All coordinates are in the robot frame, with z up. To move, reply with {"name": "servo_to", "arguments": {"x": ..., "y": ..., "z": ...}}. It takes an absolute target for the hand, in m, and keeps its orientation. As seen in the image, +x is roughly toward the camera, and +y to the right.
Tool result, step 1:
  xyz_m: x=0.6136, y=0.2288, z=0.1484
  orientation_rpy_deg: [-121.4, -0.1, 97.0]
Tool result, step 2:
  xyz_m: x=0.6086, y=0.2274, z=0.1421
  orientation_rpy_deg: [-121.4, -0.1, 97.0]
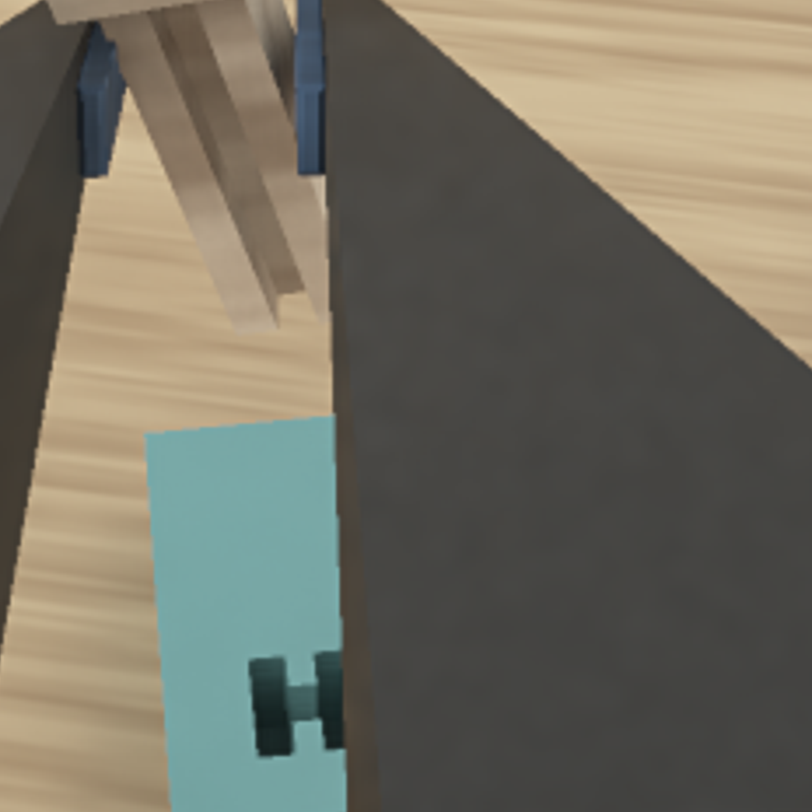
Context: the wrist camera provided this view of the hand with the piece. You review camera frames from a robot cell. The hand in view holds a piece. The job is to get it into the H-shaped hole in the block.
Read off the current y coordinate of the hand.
0.2274

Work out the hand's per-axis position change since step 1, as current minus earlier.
x=-0.0050, y=-0.0014, z=-0.0063

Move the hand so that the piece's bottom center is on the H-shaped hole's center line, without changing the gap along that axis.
{"name": "servo_to", "arguments": {"x": 0.6154, "y": 0.2288, "z": 0.1421}}
